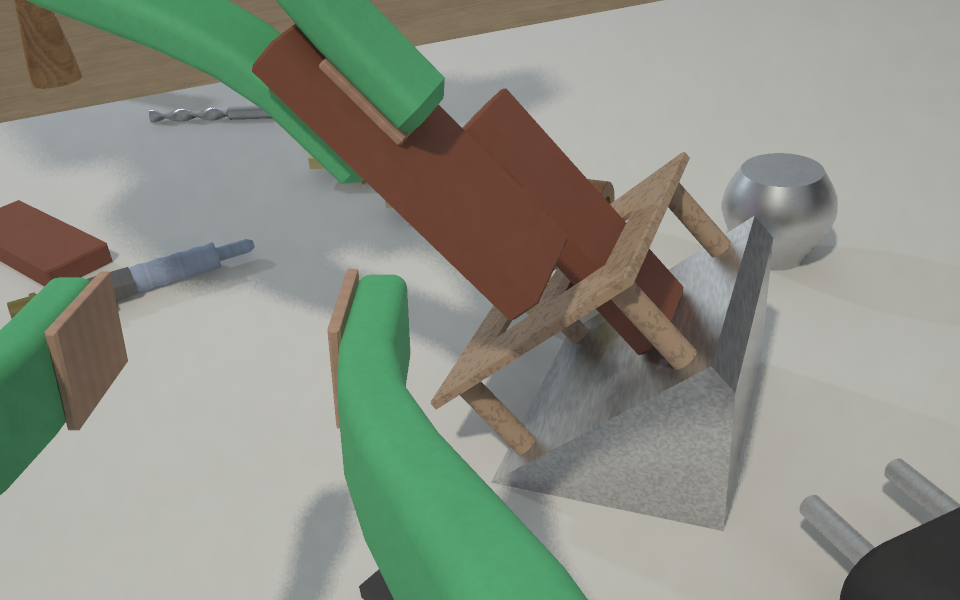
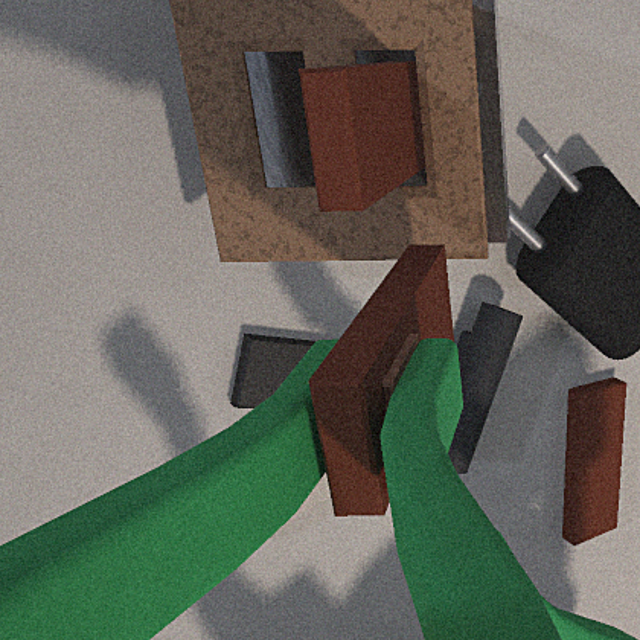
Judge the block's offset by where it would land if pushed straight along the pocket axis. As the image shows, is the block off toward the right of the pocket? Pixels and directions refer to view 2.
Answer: Yes

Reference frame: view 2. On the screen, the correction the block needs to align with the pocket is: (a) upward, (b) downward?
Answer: (a) upward

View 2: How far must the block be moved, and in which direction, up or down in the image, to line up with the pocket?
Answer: 30 mm up

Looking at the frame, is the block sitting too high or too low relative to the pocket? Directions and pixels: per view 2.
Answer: Too low

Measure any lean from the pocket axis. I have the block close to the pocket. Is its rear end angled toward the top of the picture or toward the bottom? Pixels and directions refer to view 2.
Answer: Bottom

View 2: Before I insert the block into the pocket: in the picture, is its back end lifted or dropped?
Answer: Dropped

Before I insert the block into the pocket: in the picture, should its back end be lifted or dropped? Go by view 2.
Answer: Lifted
